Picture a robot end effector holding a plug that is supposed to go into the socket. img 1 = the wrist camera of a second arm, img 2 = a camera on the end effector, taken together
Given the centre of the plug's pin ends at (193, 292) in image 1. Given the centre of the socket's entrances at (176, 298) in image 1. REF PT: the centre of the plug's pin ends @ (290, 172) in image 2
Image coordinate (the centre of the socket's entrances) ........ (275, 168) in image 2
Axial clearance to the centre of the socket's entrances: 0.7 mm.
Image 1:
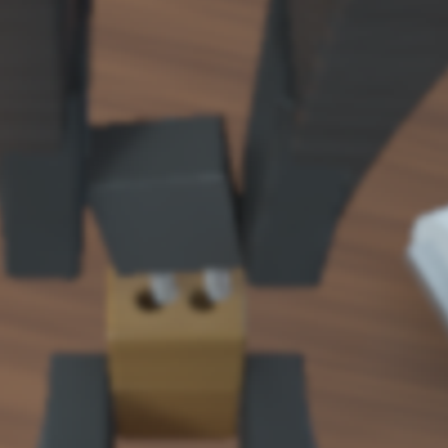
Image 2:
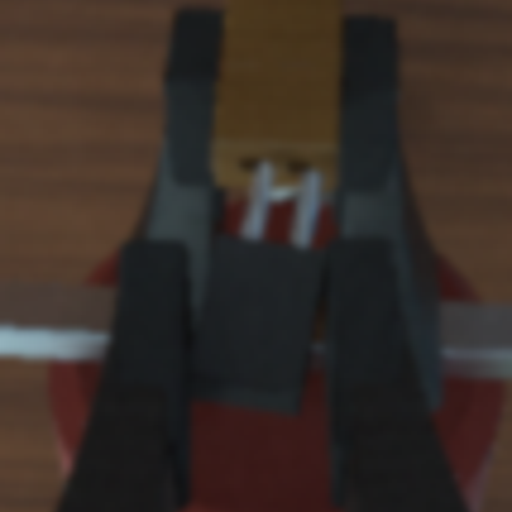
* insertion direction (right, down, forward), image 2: [0.03, -0.78, 0.62]
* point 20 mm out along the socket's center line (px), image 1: (176, 174)

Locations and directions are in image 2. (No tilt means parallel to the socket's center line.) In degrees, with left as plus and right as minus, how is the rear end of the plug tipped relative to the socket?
+7°

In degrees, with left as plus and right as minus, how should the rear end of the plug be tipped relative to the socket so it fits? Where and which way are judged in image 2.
-7°
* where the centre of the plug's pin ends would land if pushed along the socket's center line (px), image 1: (193, 295)
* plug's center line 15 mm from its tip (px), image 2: (263, 297)

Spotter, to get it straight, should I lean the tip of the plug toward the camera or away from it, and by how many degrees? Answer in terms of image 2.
Away from the camera, 6°
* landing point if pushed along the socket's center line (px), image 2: (290, 167)

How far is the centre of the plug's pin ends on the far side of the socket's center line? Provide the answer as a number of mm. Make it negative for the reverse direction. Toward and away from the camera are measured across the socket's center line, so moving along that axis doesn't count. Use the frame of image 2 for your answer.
-0.4
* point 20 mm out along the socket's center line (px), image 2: (264, 331)
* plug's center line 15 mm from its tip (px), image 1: (172, 216)
